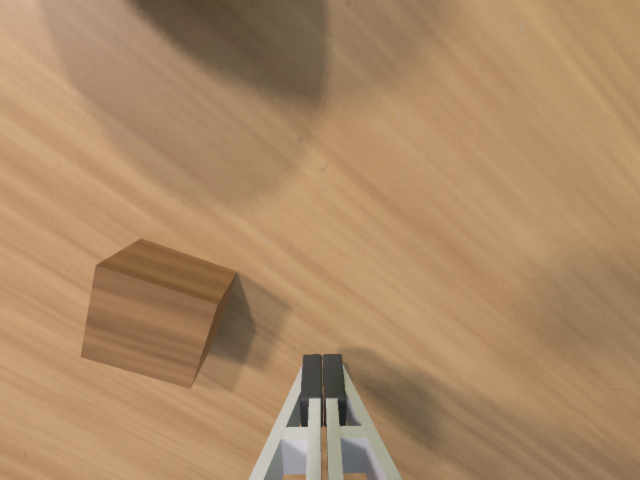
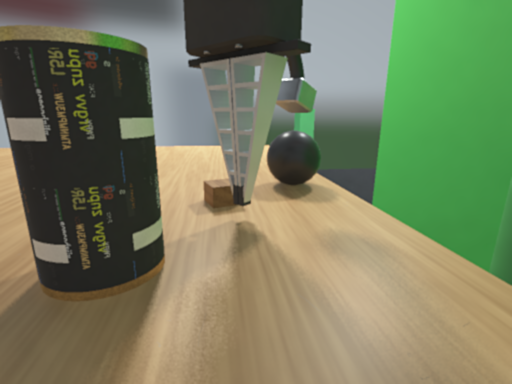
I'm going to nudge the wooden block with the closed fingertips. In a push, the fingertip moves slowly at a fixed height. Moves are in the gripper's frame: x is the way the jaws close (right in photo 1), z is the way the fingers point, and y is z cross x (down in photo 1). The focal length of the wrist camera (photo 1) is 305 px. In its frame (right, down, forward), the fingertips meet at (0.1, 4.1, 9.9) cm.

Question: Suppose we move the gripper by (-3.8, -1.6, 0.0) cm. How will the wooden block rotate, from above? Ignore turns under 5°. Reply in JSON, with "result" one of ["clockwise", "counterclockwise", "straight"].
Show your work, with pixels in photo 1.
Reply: The push goes from (322, 366) to (198, 328).
In photo 1, it goes mostly left.
The center of mass is at (164, 310). Projected to the push's height, it's at (160, 315).
The push's line passes through the center of mass.
Pushing left, through the center of mass, slides it with almost no turn.
Answer: {"result": "straight"}

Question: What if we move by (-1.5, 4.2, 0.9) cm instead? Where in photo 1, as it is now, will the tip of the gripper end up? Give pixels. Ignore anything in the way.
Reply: (286, 436)

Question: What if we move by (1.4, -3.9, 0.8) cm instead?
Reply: (365, 243)

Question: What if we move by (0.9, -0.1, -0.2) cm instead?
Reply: (350, 366)

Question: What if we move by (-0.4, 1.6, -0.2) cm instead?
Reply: (311, 408)
